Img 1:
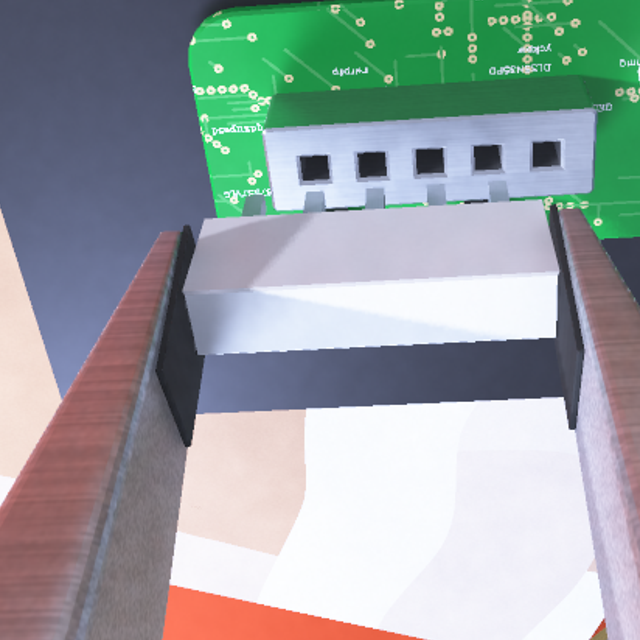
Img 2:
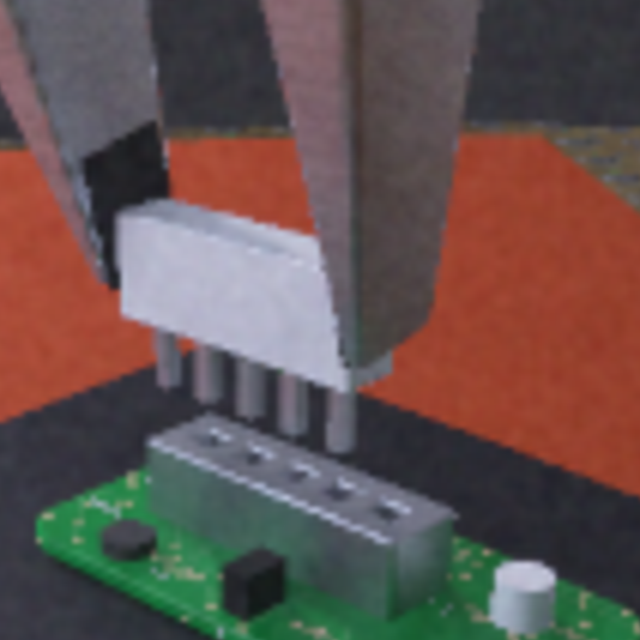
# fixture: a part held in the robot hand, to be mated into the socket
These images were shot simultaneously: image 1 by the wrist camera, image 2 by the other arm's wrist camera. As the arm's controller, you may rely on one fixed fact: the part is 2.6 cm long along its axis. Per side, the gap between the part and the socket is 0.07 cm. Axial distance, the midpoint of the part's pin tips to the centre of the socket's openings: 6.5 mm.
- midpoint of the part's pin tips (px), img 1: (375, 195)
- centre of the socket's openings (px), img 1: (430, 162)
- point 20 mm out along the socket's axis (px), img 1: (435, 244)
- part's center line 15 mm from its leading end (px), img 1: (373, 260)
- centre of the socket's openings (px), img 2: (294, 472)
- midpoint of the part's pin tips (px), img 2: (250, 414)
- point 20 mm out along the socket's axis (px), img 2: (296, 333)
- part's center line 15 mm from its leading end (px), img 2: (250, 310)
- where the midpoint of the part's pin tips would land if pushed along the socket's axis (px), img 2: (250, 457)
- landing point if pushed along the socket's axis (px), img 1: (376, 171)
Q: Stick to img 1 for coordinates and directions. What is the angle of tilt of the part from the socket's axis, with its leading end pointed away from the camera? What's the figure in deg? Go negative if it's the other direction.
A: 0
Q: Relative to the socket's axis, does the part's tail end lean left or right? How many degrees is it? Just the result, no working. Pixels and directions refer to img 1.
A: 0 degrees
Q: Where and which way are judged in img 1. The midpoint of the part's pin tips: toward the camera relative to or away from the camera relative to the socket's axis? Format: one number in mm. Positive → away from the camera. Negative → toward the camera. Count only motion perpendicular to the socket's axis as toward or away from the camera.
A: 1
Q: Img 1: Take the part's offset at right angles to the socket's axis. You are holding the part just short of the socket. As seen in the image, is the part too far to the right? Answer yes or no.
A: No
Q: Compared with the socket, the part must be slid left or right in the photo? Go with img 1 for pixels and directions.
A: Right
